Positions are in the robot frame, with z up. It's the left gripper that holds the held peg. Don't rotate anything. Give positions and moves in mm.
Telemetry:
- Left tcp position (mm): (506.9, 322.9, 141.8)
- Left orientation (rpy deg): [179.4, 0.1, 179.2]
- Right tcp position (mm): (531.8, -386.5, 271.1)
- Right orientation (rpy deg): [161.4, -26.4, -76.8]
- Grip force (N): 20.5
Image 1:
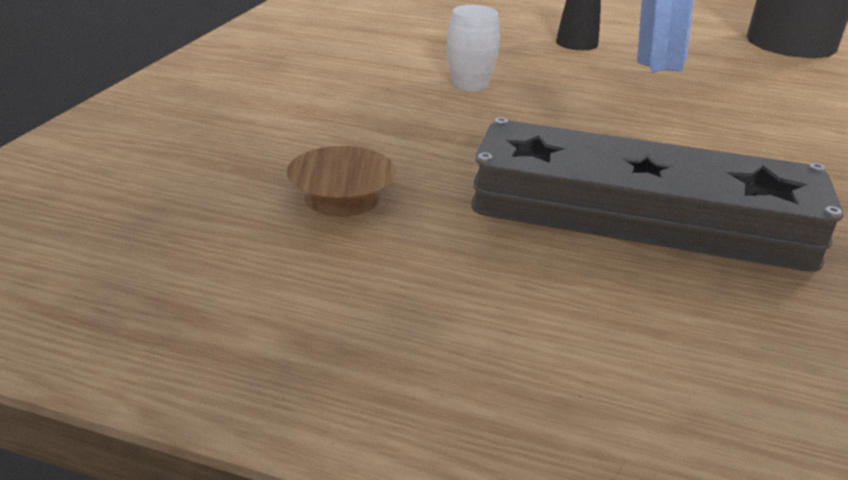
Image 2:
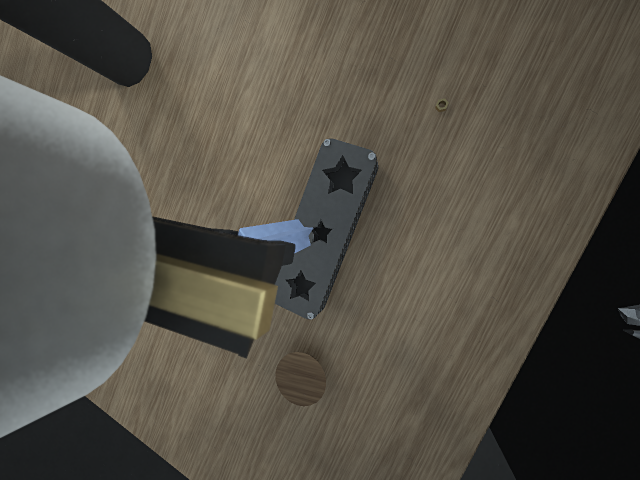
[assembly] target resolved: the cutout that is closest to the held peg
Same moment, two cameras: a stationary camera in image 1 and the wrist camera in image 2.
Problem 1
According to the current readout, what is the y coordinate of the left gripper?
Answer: 322.9

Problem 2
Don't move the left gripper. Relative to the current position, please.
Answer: (0.0, 0.0, 0.0)

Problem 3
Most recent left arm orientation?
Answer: [179.4, 0.1, 179.2]
